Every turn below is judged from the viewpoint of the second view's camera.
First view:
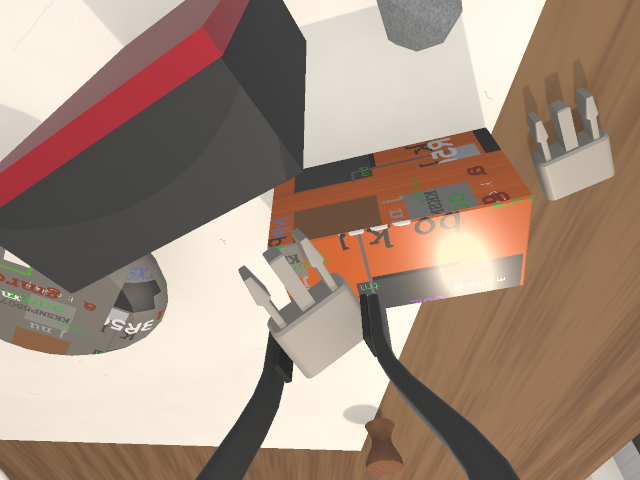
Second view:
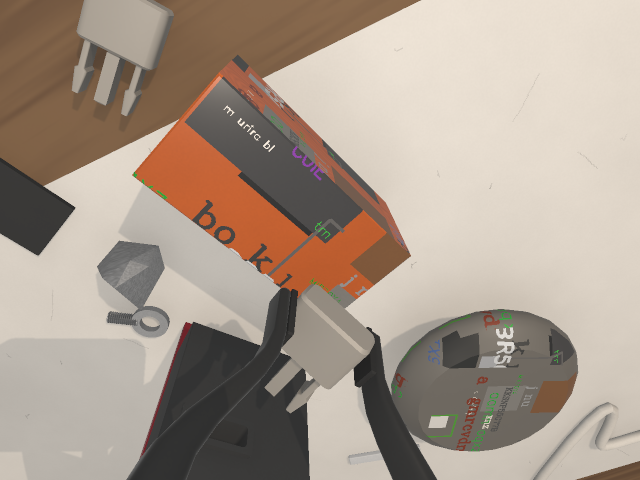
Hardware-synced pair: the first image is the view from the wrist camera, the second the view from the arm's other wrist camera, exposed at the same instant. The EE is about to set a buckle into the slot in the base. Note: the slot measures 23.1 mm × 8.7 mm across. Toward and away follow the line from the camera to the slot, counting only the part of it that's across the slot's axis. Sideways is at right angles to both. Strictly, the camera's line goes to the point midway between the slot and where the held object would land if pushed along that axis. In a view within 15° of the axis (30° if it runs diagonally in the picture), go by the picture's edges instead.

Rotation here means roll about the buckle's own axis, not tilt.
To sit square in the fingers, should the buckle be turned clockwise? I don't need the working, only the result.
No
